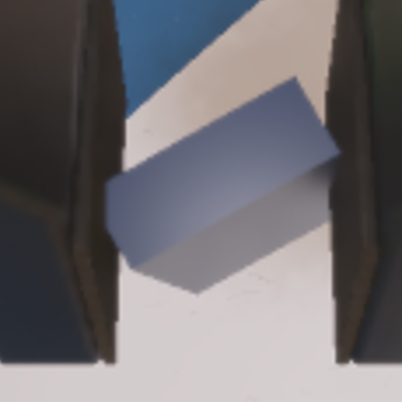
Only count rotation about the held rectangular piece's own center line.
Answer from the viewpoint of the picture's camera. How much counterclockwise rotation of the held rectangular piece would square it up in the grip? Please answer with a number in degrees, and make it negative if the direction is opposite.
-29
